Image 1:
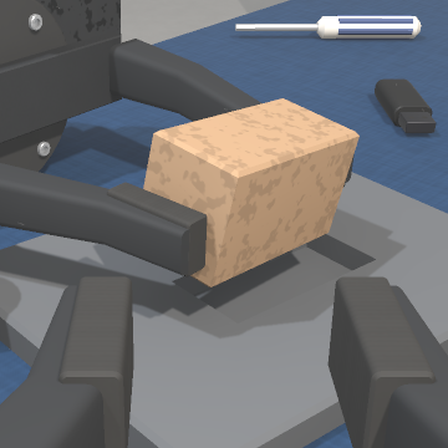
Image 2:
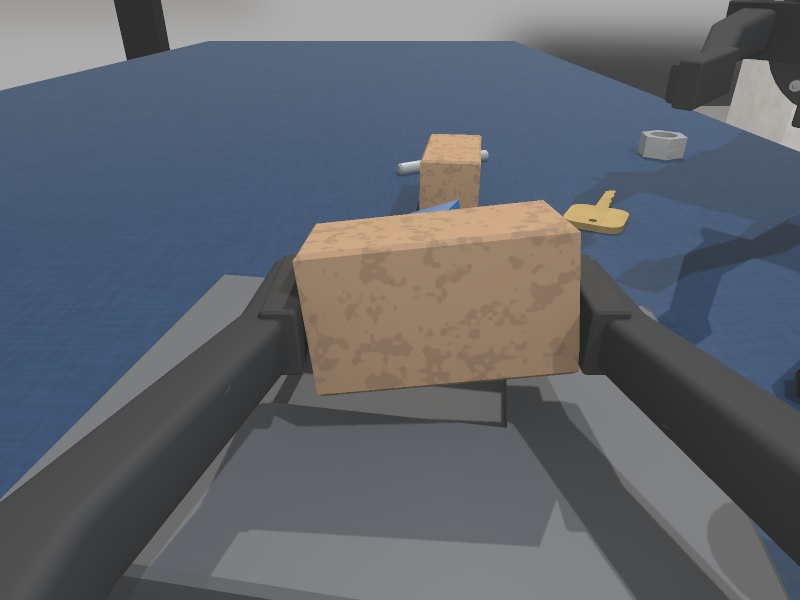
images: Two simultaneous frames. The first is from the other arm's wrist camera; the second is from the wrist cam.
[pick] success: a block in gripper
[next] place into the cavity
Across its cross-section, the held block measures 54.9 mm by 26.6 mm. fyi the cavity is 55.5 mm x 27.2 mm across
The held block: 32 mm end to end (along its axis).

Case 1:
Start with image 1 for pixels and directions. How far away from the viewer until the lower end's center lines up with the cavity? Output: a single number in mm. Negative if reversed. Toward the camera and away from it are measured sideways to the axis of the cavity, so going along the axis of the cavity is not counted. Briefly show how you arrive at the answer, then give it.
Image 1: lower end at (235, 239), cavity at (276, 270)
Image 2: lower end at (443, 357), cavity at (395, 379)
Let g be the gap along the axis, d the offset away from image 1's camera, and s the offset to the right in image 1
s ≈ -12.2 mm
In image 1 it looks 7.4 mm out along the axis: 0.87 g + 0.49 d + 0.01 s = 7.4
In image 2 it looks 11.0 mm across the axis (right is positive): -0.83 d - 0.56 s = 11.0
Solving: g = 11.5 mm, d = -5.0 mm
Final answer: 5.0
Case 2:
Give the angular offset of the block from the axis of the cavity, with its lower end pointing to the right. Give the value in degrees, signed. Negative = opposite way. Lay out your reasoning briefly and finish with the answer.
Lower end at (235, 239)
30 mm back along its center line: (261, 137)
If it were straight, that would be at (242, 135)
The difference has a component of 19.3 px to the right
At about 3.9 px/mm, that's 19.3 / 3.9 = 4.9 mm
Its rear end leans asin(4.9 / 30) = 9° that way, so its lower end points to the left
Final answer: -9
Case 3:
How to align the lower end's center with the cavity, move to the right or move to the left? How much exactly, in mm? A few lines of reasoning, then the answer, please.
Lower end at (235, 239), cavity at (276, 270)
Gap along the axis ≈ 11.6 mm
Pushed straight in, it lands at (233, 275)
Its miss has a component of 42.8 px to the left
Scale that way ≈ 3.53 px/mm
Offset = 42.8 / 3.53 = 12.1 mm
Final answer: 12.1 mm right
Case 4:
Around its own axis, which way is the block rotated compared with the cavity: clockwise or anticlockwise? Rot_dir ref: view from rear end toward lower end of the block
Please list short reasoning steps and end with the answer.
Across its lower end, its midline runs from (201, 220) to (270, 259)
Matched to the cavity, that would run from (206, 218) to (265, 261)
So it's rolled about 9° anticlockwise
Final answer: anticlockwise
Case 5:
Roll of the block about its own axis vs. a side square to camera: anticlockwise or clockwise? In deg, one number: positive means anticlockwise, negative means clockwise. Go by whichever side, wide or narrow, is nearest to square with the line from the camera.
-31
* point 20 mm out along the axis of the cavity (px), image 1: (282, 206)
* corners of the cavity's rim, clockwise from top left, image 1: (171, 281), (308, 225), (376, 259), (237, 323)
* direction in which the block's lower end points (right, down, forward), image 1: [-0.18, 0.80, 0.57]
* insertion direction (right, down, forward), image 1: [-0.02, 0.82, 0.58]
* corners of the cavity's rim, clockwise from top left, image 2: (307, 340), (506, 359), (506, 427), (272, 402)
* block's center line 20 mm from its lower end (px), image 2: (435, 277)
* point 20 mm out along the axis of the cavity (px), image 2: (395, 311)
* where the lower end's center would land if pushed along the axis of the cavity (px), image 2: (441, 397)
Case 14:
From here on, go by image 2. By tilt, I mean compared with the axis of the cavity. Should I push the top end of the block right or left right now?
Right
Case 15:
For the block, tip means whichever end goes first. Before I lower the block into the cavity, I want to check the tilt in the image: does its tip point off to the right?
Yes
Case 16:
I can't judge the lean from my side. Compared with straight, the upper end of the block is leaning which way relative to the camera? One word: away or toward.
away
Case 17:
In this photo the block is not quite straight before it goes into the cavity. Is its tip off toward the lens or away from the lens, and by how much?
Toward the lens, 7°
